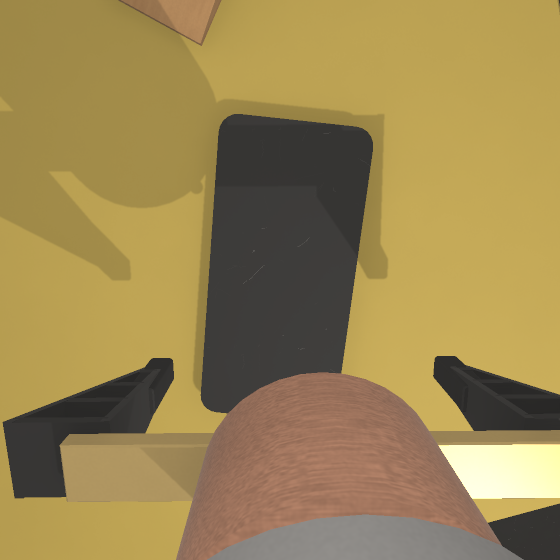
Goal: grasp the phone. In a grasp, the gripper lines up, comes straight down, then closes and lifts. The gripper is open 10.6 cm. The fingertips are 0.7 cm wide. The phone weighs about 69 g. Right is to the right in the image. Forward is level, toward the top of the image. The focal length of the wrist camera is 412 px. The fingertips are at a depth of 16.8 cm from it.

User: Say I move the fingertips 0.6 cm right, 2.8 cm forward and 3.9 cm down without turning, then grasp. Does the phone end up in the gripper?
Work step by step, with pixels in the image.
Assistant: Open fingertips: (203, 281) and (421, 280)
Their height above the table: 0.4 cm
Way in: clear.
The fingers overlap it by 0.4 cm from their tips.
Width at the pads: 6.9 cm
Once gripped, the pads press on it head-on.
Weight: about 69 g
Center of mass: (281, 277), 0.2 cm horizontally from the middle of where it's gripped
The pads can hold that.
Answer: Yes

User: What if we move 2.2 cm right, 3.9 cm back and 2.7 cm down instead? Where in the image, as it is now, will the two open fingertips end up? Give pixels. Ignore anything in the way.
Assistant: (236, 420) and (451, 419)
